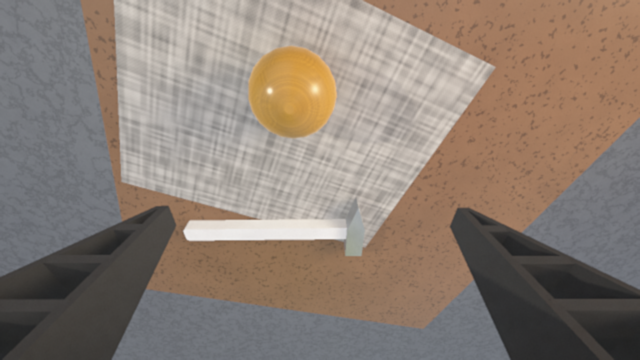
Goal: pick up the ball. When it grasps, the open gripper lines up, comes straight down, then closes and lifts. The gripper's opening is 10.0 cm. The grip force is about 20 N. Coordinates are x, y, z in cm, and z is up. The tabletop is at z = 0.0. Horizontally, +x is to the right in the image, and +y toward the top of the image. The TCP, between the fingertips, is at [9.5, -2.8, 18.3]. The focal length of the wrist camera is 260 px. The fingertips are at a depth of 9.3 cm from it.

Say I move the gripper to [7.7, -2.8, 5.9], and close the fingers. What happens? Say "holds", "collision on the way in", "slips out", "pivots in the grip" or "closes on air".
slips out

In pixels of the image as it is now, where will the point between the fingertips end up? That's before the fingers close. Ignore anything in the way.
[291, 103]

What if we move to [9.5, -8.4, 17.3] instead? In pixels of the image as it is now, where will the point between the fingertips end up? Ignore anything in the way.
[315, 285]

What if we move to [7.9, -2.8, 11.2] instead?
[286, 133]

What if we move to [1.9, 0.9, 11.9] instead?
[154, 67]
